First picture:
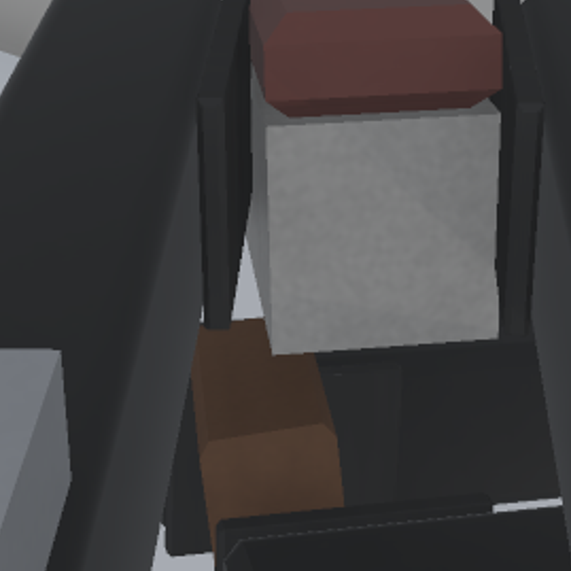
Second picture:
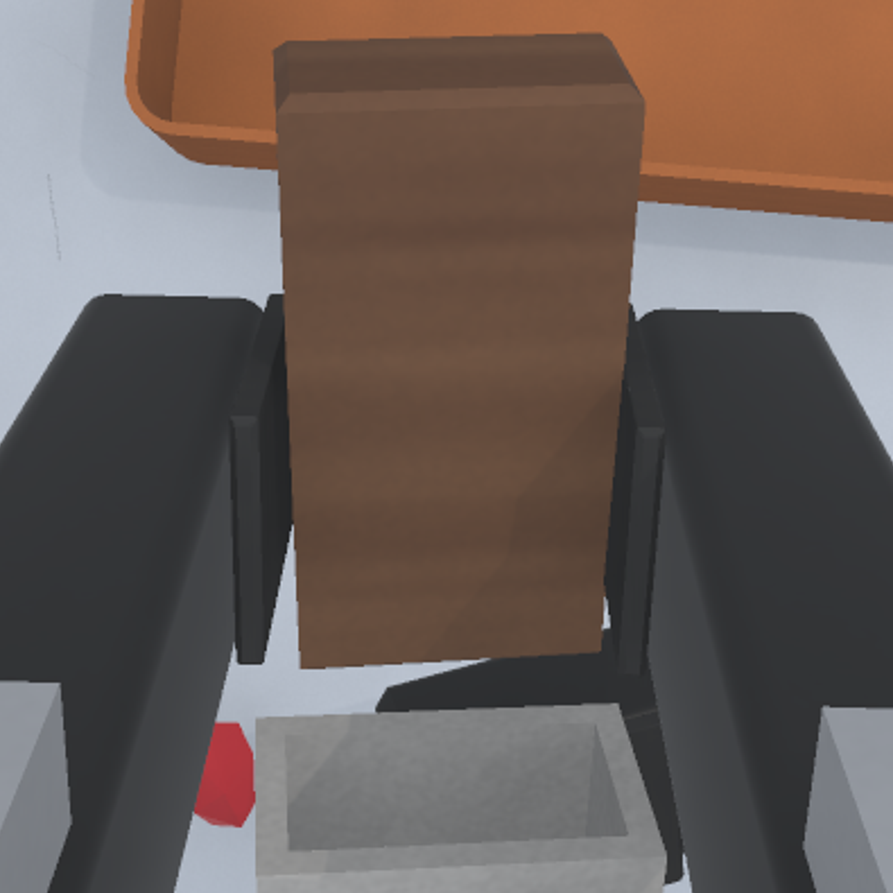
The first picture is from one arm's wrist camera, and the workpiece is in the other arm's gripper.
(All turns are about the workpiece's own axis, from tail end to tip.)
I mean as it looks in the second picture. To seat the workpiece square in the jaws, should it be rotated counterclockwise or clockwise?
clockwise

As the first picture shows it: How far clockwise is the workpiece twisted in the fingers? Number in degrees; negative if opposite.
7

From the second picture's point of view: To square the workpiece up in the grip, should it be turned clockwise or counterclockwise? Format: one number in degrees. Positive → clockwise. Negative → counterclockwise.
7

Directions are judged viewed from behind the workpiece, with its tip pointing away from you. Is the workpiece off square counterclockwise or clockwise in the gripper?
counterclockwise
